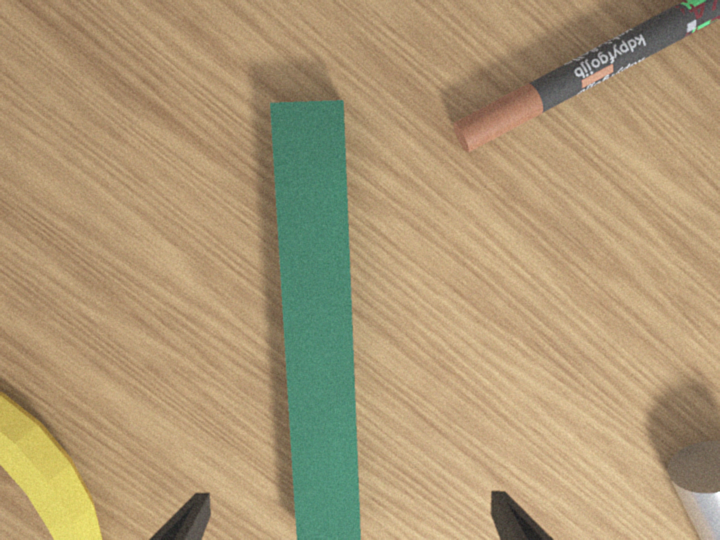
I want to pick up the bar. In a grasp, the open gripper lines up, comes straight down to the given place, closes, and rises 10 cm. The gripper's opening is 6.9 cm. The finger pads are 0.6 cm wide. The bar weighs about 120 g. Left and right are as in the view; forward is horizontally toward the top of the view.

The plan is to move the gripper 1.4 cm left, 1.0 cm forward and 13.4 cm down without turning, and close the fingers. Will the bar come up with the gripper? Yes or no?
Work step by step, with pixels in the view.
Open fingertips: (253, 323) and (392, 323)
Their height above the table: 2.2 cm
Way in: clear.
Between the pads: nothing. They close 0.6 cm short of it.
Answer: No

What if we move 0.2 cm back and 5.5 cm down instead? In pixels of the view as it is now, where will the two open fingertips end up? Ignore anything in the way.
(252, 415) and (449, 414)

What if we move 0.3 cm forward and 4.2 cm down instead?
(244, 417) and (457, 416)
